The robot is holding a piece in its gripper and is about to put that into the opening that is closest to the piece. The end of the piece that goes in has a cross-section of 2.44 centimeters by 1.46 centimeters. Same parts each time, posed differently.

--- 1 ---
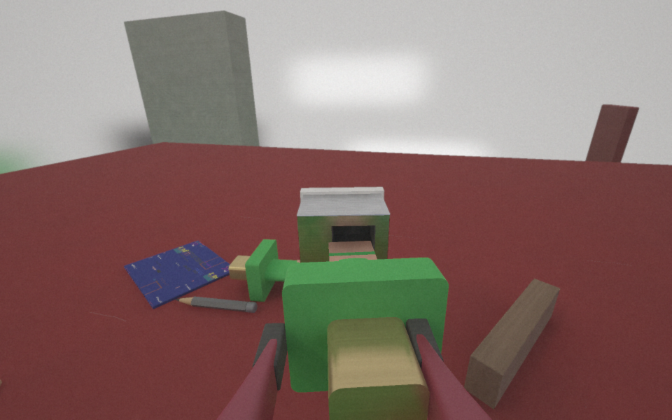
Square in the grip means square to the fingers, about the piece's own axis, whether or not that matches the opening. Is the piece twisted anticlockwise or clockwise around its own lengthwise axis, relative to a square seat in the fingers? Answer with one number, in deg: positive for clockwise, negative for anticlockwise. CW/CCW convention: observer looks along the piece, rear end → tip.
+0.8
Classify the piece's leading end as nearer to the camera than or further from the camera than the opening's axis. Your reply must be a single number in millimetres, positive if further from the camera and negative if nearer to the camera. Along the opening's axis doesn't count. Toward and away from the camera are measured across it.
+2
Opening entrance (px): (353, 238)
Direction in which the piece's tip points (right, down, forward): [-0.04, -0.32, 0.95]

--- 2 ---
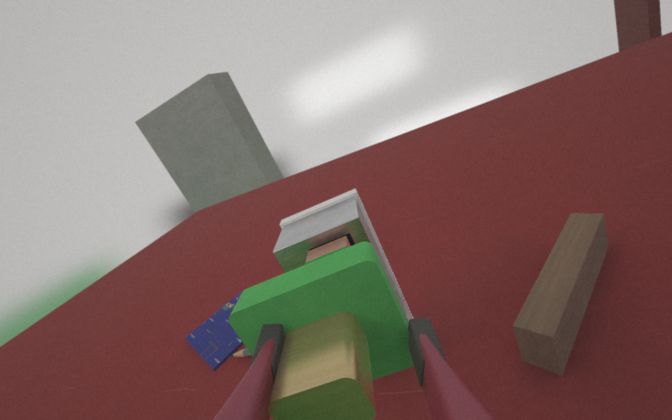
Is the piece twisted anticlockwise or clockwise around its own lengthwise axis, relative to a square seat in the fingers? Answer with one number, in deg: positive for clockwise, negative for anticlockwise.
-22.6
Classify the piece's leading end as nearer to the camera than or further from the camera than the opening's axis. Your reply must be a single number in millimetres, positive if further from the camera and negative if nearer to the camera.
-3
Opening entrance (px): (335, 252)
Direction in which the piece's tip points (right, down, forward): [0.02, -0.32, 0.95]

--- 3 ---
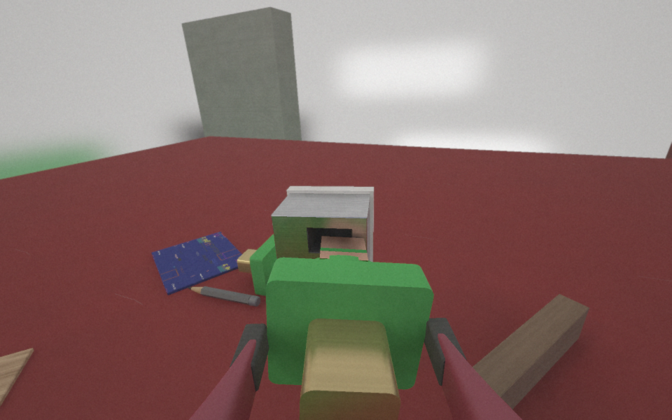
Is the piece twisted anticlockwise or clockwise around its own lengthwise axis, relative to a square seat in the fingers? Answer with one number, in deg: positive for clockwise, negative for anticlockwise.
+5.7
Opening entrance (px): (329, 241)
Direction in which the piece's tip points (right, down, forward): [0.00, -0.37, 0.93]

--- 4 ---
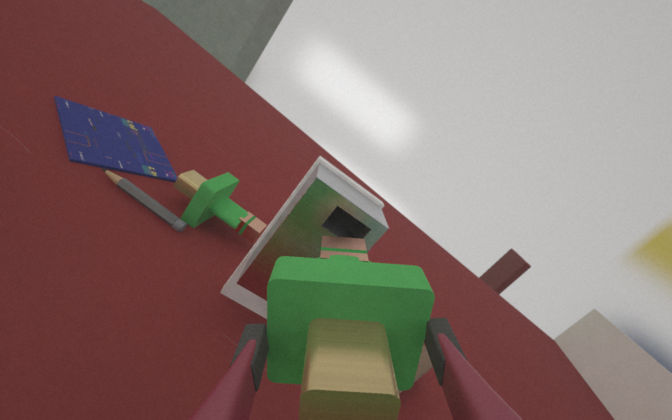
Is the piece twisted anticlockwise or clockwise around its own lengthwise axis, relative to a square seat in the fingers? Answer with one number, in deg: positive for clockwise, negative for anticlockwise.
+7.1
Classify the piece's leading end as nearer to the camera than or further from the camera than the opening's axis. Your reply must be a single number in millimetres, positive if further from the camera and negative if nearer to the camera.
+4
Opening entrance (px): (346, 227)
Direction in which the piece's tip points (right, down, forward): [0.00, -0.37, 0.93]

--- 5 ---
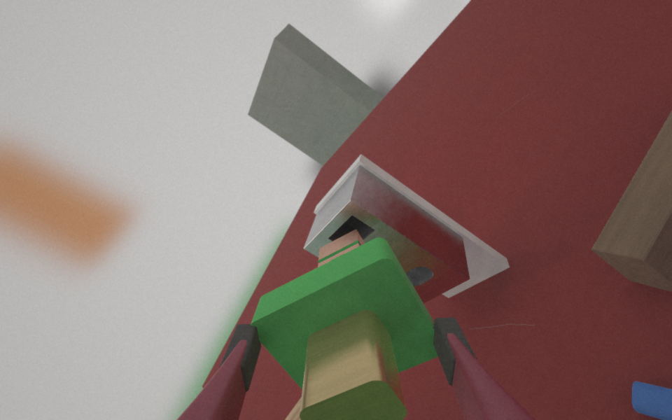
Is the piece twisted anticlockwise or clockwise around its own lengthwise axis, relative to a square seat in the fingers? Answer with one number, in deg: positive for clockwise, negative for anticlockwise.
-28.0
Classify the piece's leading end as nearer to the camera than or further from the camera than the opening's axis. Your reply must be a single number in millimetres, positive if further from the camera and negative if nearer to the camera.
-3
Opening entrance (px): (350, 234)
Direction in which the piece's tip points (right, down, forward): [0.00, -0.37, 0.93]

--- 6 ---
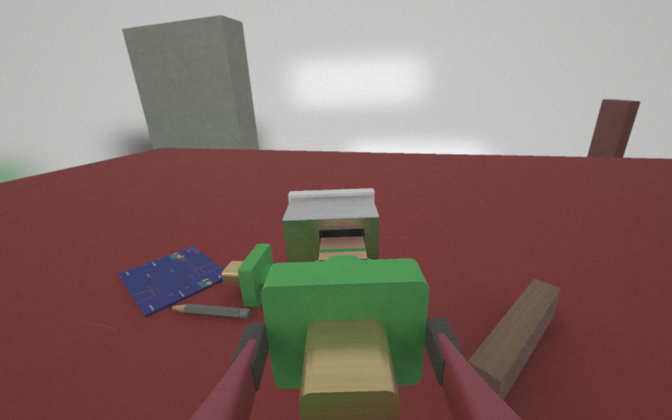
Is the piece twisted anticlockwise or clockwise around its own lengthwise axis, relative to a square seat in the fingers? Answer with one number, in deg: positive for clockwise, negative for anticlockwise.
0.0
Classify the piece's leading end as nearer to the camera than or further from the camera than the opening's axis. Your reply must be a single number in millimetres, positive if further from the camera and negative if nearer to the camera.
0
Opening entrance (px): (342, 242)
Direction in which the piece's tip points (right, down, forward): [0.00, -0.37, 0.93]

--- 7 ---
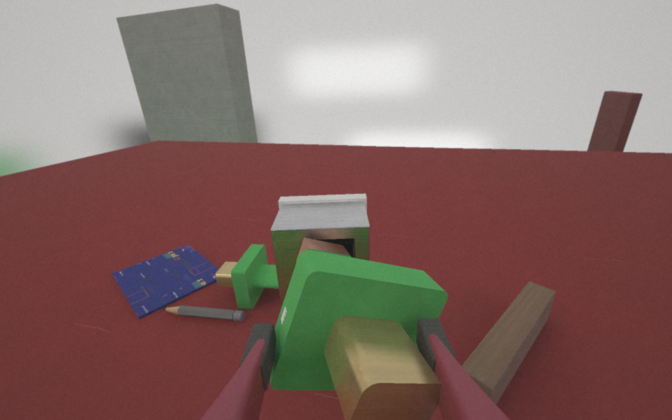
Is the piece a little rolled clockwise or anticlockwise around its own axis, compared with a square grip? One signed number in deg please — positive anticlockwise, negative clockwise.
-21.7
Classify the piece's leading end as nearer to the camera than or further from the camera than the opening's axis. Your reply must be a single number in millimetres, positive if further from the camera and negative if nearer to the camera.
-2
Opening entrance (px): (332, 252)
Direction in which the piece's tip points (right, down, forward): [-0.28, -0.33, 0.90]

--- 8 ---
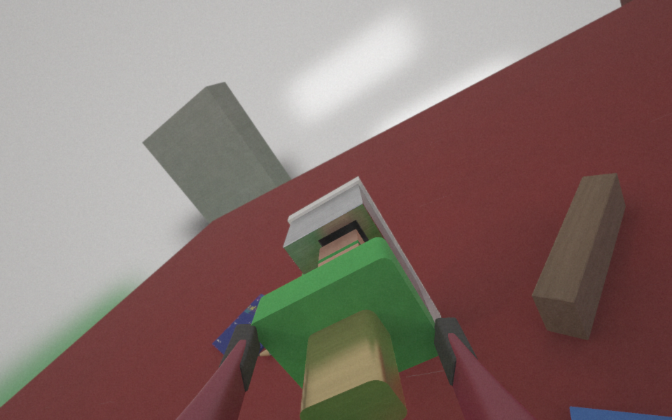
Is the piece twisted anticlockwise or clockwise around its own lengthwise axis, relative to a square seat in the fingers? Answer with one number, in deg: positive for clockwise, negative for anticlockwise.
-28.9
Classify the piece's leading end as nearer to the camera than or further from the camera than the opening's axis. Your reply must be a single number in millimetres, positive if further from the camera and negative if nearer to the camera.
-1
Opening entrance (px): (344, 241)
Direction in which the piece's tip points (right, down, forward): [0.00, -0.37, 0.93]
